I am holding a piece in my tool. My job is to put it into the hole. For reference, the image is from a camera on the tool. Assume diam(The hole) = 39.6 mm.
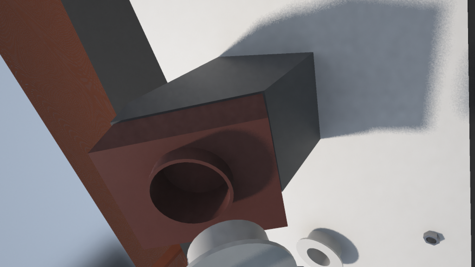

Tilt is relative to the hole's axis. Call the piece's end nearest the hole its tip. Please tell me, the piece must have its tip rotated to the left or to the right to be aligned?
To the right.

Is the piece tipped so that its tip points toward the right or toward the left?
Its tip points toward the left.

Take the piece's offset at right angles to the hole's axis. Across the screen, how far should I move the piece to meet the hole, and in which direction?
21.5 mm to the left

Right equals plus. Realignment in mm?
-21.5 mm

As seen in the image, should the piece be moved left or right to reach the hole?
Left

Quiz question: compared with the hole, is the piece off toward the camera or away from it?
Away from it

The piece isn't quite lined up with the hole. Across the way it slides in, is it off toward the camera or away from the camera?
away

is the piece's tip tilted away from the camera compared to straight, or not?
yes

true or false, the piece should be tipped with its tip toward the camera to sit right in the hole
true

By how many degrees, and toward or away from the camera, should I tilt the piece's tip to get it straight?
3 degrees, toward the camera.
